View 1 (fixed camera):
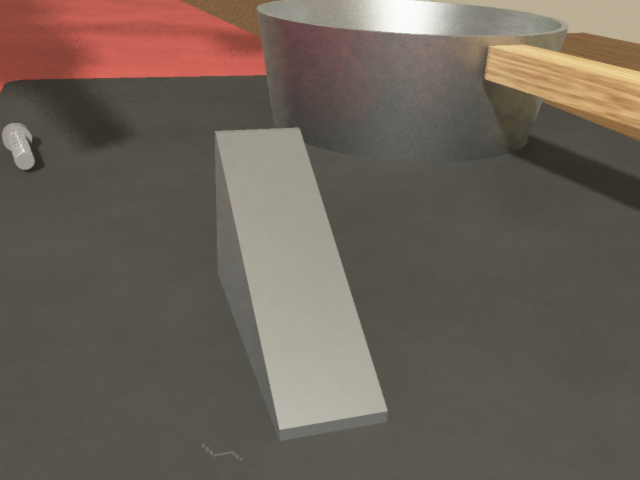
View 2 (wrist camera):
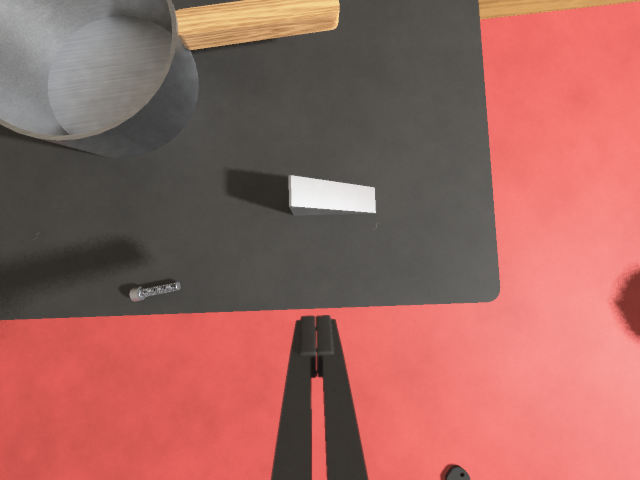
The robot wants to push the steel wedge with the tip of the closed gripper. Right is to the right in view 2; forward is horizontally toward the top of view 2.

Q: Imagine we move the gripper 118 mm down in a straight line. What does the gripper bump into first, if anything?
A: The table
